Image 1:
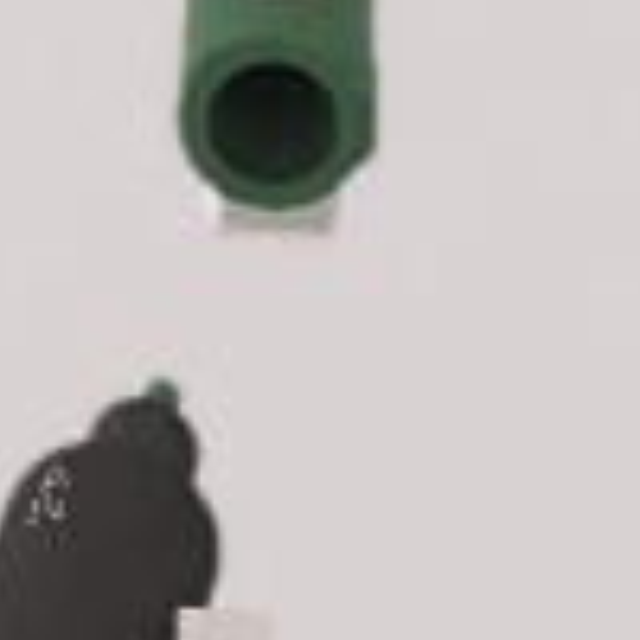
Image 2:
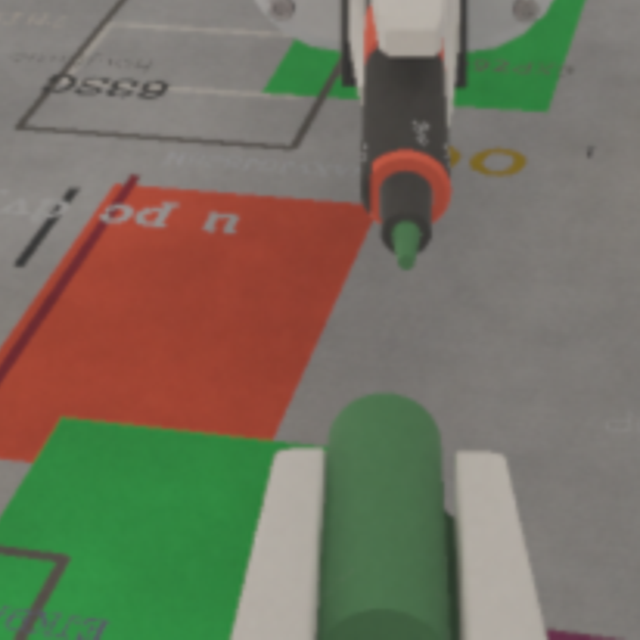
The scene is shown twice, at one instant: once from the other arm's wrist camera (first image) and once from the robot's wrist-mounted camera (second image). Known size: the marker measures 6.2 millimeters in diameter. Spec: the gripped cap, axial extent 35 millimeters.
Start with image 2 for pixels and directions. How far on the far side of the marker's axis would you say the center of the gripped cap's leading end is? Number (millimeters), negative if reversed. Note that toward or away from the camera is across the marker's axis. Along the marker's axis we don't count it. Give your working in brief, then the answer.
Image 2: leading end at (384, 443), marker at (406, 262)
Image 1: leading end at (272, 123), marker at (162, 395)
Let g be the gap along the axis, d the offset away from image 2's camera, and s the offset to the right in image 2
s ≈ -2.3 mm
In image 2 it looks 16.7 mm out along the axis: 0.53 g + 0.85 d + 0.01 s = 16.7
In image 1 it looks 0.8 mm across the axis (right is positive): 0.96 d + 0.29 s = 0.8
Solving: g = 29.1 mm, d = 1.5 mm
=> 1.5
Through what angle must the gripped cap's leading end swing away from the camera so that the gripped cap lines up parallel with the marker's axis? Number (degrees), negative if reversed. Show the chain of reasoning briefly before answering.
If it were straight, the gripped cap would be seen about 37° from end-on
It's seen about 29° from end-on
Its rear end leans 37 - 29 = 8° toward the camera, so its leading end points away from the camera
=> -8
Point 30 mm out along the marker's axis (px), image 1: (247, 151)
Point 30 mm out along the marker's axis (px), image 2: (408, 436)
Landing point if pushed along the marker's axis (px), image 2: (385, 274)
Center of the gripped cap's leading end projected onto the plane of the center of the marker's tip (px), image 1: (193, 356)
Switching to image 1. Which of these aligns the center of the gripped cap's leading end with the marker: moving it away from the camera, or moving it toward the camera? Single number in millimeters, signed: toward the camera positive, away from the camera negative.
-2.6
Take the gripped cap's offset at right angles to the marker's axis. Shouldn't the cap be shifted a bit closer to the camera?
No
